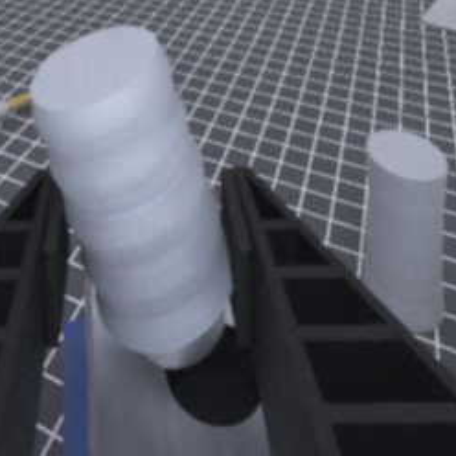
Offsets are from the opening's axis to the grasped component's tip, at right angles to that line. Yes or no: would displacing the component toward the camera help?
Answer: Yes

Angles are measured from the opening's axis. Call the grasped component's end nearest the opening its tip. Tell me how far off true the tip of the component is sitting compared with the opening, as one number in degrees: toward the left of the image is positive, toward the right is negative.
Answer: -18°

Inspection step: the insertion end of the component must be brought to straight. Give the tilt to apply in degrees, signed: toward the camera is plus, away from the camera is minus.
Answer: -3°

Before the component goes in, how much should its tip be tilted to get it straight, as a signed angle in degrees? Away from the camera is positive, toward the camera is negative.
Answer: +3°

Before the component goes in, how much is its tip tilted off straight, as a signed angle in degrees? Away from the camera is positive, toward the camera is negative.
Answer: -3°

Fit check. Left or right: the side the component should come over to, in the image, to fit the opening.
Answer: Right
